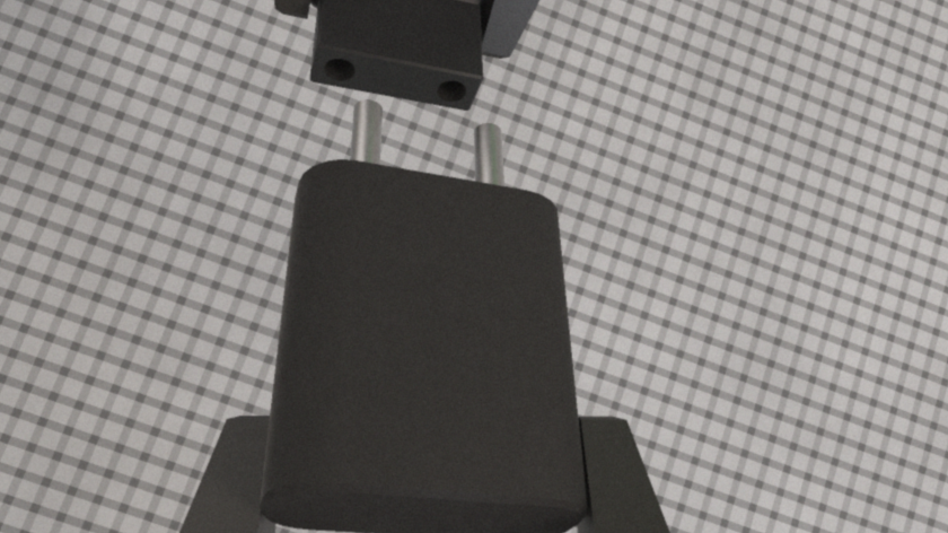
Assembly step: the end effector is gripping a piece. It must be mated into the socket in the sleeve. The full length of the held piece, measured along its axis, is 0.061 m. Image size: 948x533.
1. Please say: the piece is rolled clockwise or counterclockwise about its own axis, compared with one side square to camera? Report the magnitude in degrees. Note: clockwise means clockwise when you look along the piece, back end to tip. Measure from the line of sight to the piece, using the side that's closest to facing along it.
clockwise, 15°

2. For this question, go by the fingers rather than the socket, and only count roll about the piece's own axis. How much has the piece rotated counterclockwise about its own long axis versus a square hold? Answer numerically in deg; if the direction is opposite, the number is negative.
-15

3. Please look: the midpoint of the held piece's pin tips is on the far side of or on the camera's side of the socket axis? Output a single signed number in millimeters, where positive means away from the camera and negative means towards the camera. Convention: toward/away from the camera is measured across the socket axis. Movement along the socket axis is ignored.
-4.2

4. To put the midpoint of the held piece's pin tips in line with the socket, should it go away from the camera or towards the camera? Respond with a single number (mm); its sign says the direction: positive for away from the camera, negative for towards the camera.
+4.2

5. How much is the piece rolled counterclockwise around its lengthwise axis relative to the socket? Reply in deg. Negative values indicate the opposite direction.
-1

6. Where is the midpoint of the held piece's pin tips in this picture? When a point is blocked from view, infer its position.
(429, 118)

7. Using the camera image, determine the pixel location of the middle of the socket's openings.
(396, 80)

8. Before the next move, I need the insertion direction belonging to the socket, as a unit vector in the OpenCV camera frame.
[-0.02, -0.83, 0.55]

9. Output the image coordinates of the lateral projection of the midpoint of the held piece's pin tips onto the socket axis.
(395, 136)

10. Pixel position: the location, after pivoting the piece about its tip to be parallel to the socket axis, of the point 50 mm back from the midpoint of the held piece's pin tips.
(428, 429)

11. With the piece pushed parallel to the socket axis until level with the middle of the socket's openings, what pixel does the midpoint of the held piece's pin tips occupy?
(429, 63)
